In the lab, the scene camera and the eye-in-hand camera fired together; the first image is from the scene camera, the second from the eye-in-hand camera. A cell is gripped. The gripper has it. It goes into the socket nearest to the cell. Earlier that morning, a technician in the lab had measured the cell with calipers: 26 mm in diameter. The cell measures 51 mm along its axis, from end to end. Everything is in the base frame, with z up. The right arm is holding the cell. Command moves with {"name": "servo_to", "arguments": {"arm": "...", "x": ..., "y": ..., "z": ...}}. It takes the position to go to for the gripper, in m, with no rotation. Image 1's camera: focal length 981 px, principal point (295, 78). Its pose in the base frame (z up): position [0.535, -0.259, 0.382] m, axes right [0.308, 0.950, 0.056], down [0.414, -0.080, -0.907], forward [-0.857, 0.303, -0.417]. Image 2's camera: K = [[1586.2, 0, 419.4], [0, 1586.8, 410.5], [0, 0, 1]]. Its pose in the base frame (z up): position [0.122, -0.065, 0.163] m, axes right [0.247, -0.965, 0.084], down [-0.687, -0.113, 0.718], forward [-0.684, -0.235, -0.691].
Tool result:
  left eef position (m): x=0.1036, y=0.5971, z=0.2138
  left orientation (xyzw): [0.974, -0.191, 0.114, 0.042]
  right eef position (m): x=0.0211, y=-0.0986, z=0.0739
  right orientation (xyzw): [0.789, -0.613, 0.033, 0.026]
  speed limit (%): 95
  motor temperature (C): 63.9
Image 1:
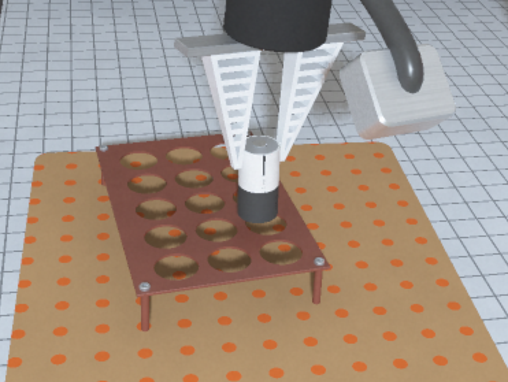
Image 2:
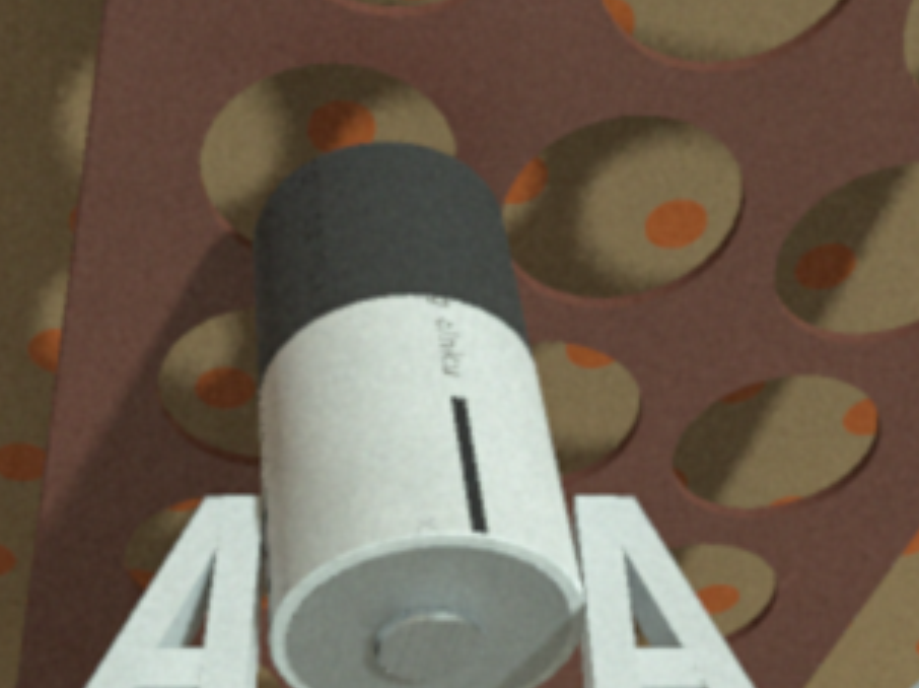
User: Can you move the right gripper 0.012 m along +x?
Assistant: {"name": "servo_to", "arguments": {"arm": "right", "x": 0.0331, "y": -0.0986, "z": 0.0739}}
